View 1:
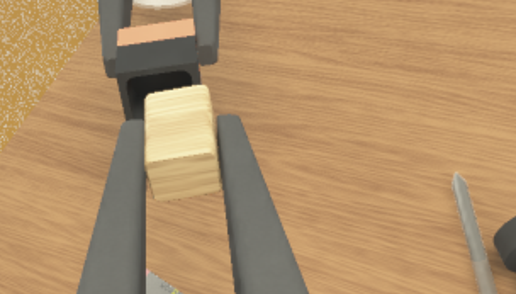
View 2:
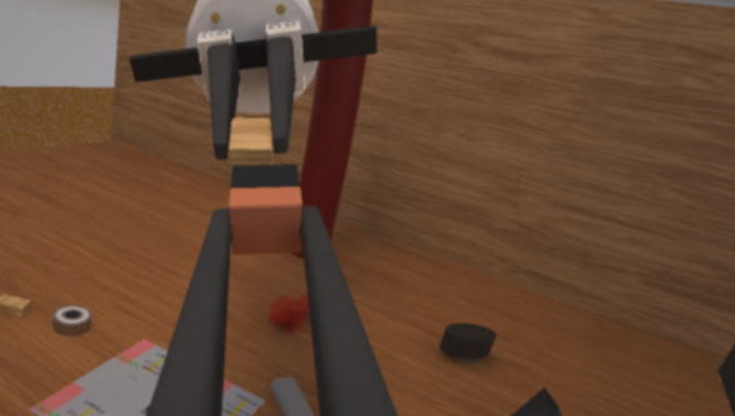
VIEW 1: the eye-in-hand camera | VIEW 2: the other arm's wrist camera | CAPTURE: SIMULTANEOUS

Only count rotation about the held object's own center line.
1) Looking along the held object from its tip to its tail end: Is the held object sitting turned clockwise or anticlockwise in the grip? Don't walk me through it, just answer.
clockwise
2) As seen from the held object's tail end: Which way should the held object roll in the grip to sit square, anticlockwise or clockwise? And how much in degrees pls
clockwise, 8°
